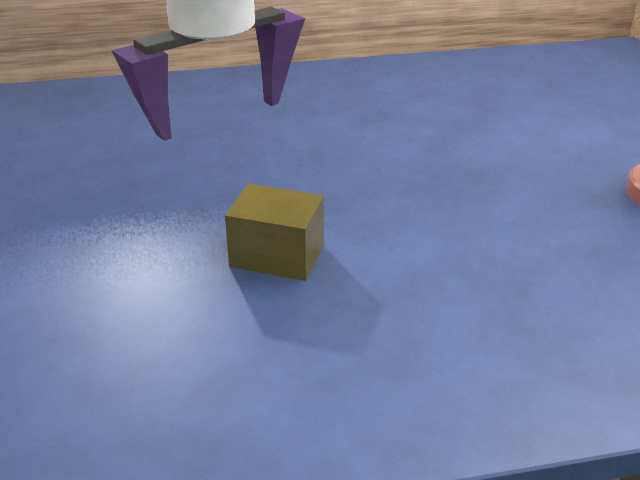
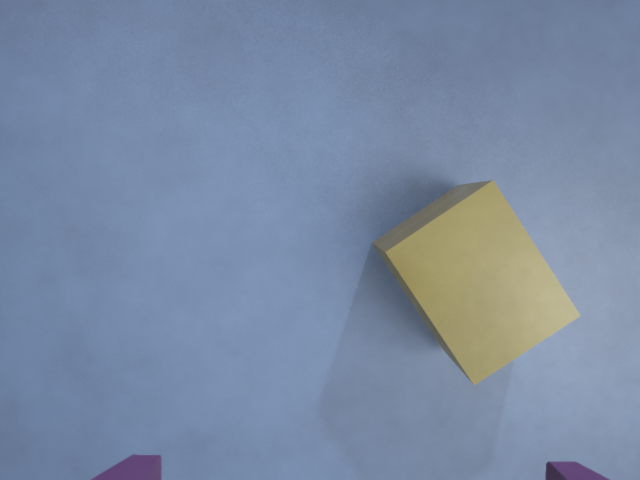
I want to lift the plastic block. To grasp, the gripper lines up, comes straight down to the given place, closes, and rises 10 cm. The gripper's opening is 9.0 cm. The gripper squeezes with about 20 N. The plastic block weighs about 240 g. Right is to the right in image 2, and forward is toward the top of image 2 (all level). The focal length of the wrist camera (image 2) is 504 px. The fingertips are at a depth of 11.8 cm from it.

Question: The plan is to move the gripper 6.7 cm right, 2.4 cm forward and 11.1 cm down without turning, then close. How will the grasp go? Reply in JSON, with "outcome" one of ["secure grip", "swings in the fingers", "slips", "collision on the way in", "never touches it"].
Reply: {"outcome": "never touches it"}
